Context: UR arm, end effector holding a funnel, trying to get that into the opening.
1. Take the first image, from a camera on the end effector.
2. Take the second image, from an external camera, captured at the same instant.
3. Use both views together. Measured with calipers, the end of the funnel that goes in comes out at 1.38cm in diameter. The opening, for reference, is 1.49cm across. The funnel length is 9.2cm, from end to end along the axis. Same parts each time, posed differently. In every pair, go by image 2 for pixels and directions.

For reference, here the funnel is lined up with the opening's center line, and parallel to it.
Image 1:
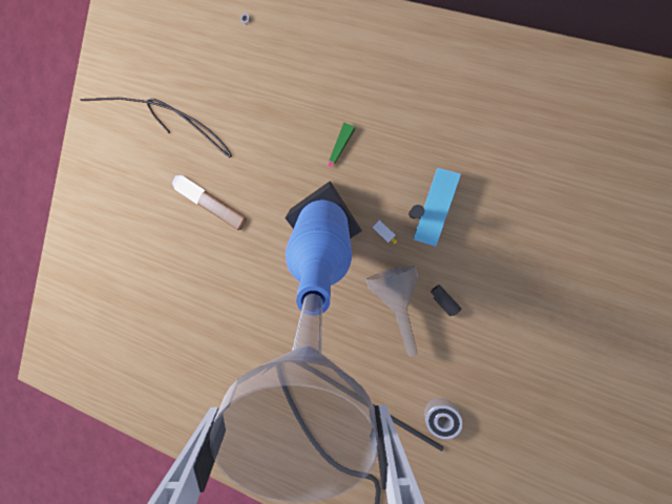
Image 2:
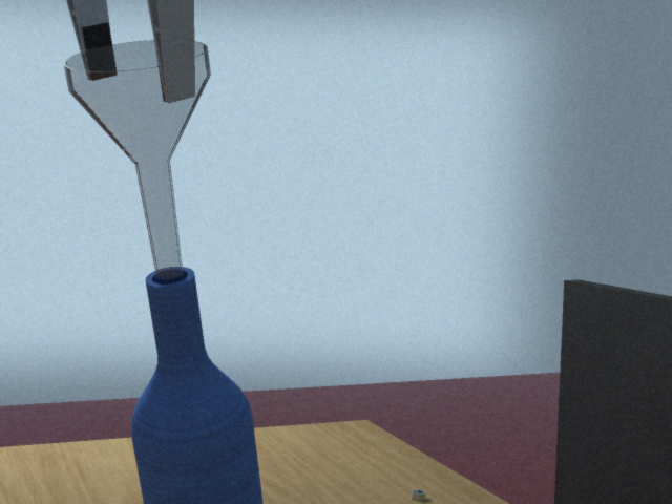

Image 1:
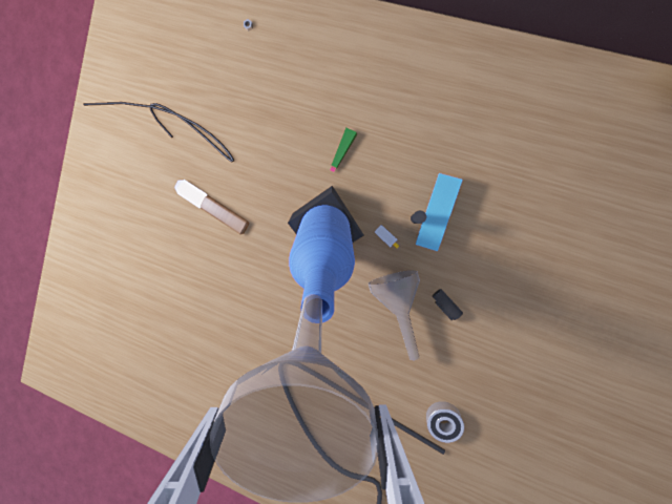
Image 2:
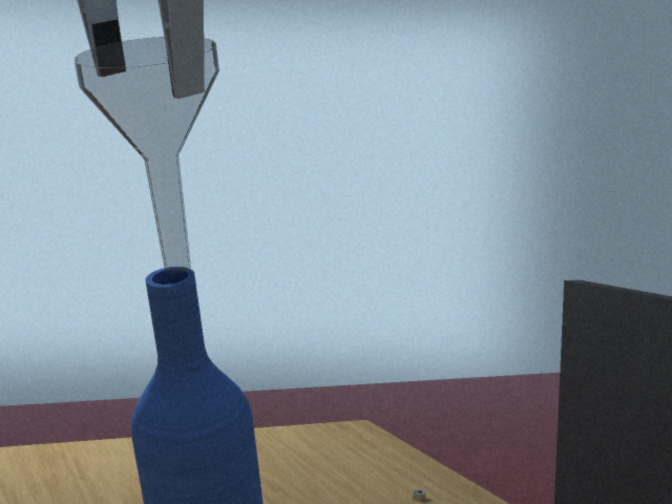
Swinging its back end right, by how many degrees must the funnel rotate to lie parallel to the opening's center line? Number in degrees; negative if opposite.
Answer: 0
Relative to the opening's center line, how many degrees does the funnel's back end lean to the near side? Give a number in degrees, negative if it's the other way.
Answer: 0
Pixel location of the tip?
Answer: [177, 268]
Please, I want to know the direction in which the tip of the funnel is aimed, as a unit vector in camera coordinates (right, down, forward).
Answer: [0.07, 0.91, 0.40]
